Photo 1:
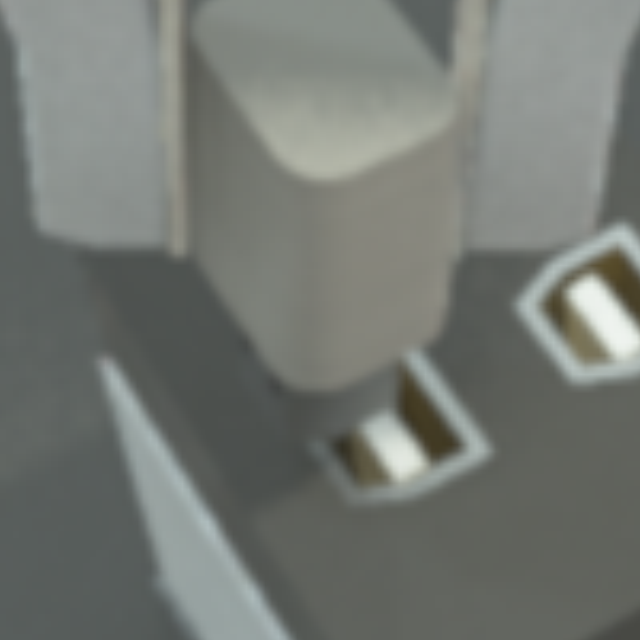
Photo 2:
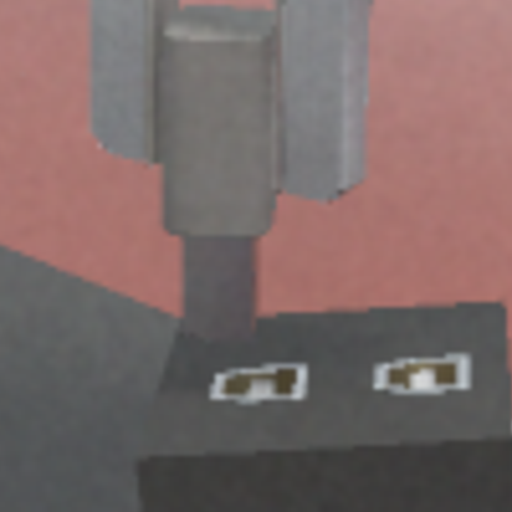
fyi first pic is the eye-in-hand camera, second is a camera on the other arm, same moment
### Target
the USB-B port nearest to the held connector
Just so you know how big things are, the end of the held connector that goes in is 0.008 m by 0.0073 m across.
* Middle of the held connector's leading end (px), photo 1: [312, 387]
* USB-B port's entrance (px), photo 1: [386, 430]
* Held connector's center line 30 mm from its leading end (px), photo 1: [322, 88]
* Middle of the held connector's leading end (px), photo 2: [219, 327]
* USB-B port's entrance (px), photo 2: [259, 384]
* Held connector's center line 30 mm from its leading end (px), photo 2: [220, 43]
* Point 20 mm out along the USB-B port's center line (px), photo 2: [242, 195]
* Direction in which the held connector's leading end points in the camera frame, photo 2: [-0.05, 0.98, 0.22]
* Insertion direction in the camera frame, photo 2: [0.04, 0.98, 0.17]
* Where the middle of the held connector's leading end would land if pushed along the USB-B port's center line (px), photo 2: [225, 379]
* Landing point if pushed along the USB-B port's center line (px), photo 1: [320, 434]

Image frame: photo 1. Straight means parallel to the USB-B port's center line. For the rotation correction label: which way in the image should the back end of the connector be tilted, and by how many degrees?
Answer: Left, 6°

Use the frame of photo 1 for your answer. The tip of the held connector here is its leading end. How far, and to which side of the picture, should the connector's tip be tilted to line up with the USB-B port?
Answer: 6° to the right

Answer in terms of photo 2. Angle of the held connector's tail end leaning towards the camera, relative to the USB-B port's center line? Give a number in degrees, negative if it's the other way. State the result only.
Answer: +4

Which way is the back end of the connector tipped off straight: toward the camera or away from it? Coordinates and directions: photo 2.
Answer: The back end is tipped toward the camera.

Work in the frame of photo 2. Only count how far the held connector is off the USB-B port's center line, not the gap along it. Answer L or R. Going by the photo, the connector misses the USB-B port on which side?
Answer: L

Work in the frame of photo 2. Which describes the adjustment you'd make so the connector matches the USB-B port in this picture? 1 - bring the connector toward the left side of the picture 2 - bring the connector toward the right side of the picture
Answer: 2
